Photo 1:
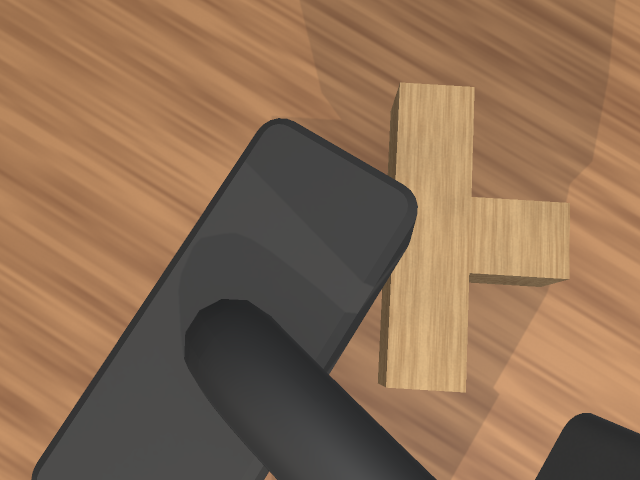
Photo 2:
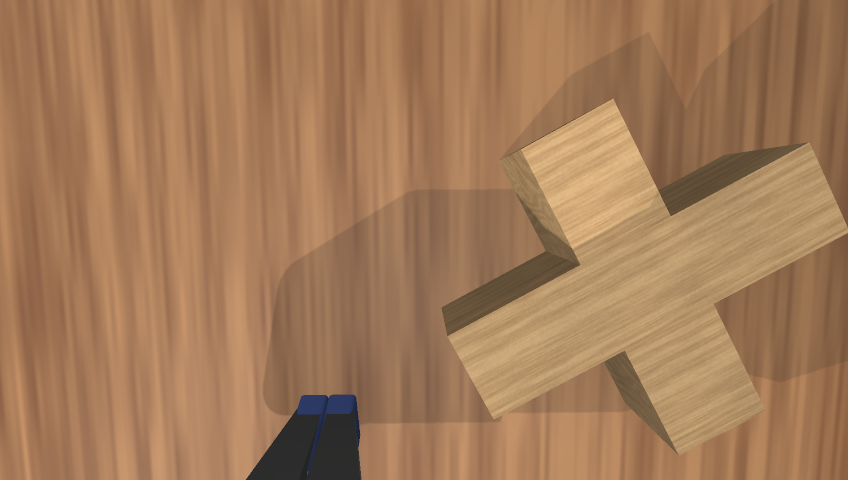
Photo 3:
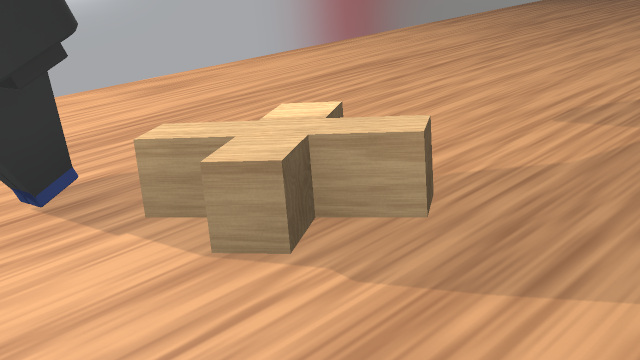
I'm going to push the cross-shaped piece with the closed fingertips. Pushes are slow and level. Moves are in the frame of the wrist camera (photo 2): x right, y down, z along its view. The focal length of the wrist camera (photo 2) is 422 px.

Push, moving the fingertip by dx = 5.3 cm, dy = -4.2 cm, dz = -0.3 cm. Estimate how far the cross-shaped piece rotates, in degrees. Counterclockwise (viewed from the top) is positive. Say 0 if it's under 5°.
-10
